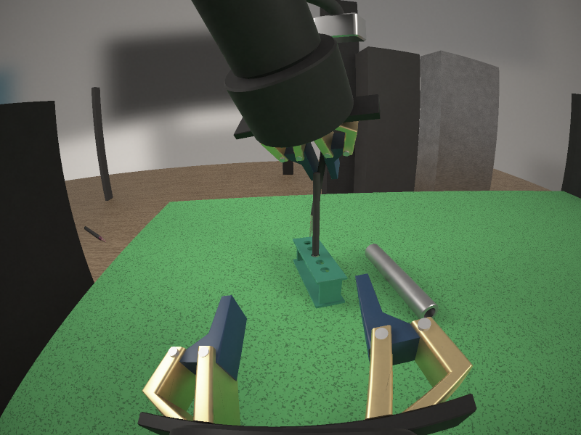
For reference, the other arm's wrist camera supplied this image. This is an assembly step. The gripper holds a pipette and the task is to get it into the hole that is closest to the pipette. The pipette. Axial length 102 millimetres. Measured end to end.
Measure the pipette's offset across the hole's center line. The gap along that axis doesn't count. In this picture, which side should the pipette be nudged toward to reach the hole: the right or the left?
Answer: It should be nudged toward the left.
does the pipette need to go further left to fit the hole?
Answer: yes
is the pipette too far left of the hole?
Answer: no
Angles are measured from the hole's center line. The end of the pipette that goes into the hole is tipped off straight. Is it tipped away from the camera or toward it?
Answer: away
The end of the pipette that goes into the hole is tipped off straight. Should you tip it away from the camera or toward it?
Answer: toward
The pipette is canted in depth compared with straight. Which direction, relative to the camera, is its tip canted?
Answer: Away from the camera
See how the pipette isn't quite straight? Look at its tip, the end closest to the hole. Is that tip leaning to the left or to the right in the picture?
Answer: Left
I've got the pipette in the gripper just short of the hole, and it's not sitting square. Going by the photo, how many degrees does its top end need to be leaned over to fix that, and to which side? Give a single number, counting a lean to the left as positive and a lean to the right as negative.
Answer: 8°
